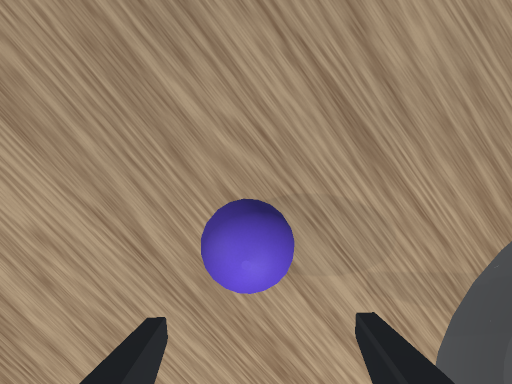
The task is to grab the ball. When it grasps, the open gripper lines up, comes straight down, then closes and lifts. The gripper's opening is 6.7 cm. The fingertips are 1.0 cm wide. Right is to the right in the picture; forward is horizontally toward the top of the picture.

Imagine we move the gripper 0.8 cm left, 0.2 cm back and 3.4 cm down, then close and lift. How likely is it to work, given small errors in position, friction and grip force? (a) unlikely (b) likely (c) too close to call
c
